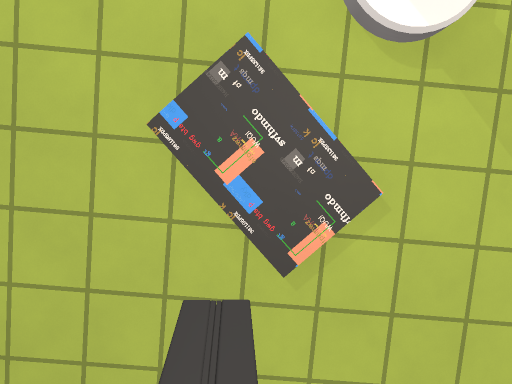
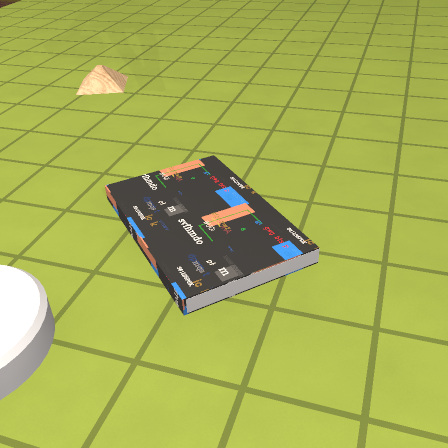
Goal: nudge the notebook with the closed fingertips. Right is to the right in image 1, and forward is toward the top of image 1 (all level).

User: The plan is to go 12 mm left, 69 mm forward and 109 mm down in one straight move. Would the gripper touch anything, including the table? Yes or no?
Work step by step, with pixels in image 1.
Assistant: Path of the gripper's tip: [217, 311] to [213, 116]
Height above the table: 144 mm to 35 mm
Nothing is in the way.
Answer: No
